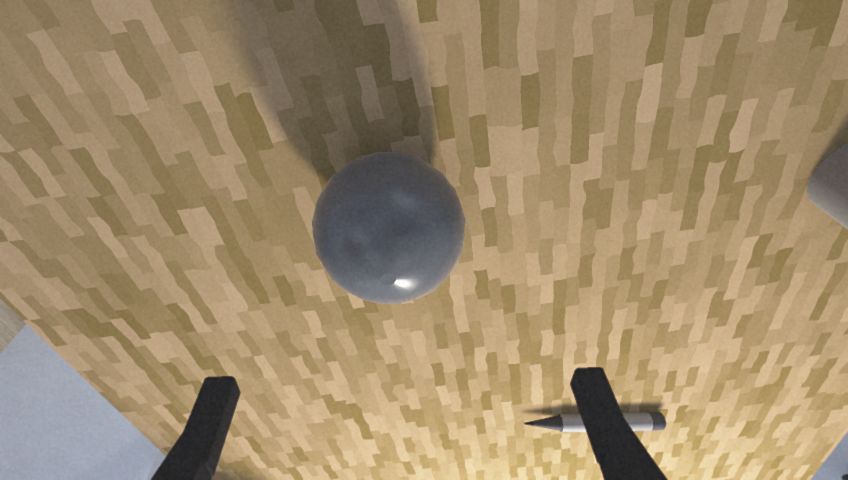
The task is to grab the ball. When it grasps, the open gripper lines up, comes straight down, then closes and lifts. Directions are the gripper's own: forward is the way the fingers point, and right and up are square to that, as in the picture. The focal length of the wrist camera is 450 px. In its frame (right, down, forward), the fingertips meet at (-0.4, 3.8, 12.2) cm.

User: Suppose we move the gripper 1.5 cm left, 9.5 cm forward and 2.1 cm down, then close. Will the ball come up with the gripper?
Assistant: Yes.

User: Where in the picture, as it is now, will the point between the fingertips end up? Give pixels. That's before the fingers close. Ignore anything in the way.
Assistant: (372, 233)

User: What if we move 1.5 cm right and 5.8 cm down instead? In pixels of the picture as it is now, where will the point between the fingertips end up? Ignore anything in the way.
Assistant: (452, 479)

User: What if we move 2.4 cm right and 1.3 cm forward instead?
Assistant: (489, 341)

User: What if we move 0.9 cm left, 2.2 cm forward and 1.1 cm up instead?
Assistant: (377, 294)

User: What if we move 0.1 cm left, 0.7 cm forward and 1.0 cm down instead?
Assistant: (403, 381)

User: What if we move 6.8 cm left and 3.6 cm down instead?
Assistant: (189, 455)

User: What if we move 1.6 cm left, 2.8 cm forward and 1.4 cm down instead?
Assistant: (360, 335)

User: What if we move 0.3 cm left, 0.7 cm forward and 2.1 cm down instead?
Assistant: (398, 402)
